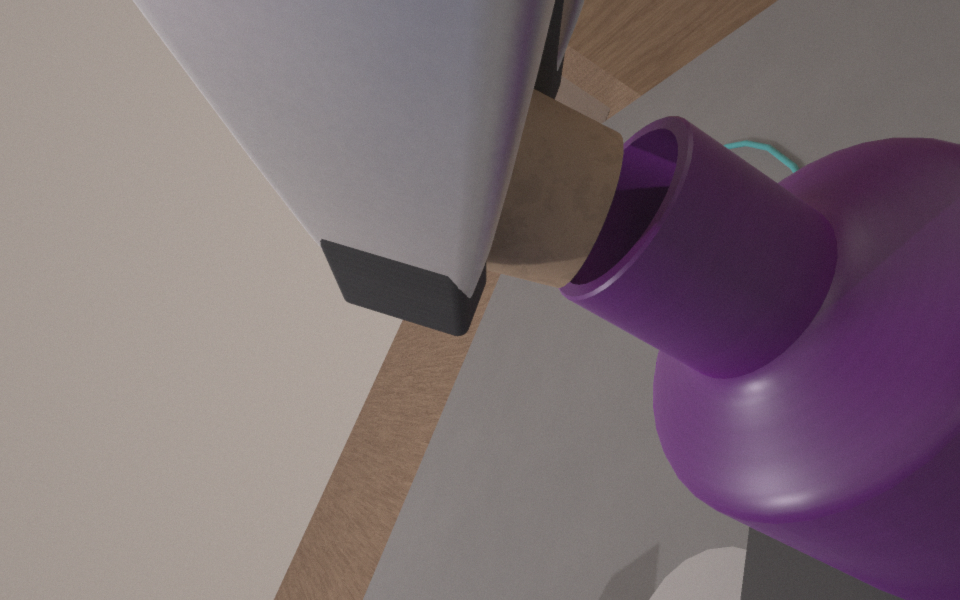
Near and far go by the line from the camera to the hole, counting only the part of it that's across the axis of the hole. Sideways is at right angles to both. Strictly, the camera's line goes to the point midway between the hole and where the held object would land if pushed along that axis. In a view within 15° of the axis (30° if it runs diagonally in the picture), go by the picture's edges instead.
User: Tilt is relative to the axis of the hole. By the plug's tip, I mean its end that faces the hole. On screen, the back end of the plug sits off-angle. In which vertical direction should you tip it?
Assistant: Up
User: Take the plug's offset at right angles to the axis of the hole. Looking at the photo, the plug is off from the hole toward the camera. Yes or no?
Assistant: Yes
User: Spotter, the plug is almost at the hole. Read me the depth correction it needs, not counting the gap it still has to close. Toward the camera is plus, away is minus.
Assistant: -3.6 mm
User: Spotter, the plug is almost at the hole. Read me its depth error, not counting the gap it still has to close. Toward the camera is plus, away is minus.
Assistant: +3.6 mm
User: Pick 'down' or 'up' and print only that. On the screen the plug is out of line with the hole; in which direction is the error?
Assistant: down
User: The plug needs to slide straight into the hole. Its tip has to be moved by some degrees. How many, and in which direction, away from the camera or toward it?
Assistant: 6 degrees, away from the camera.
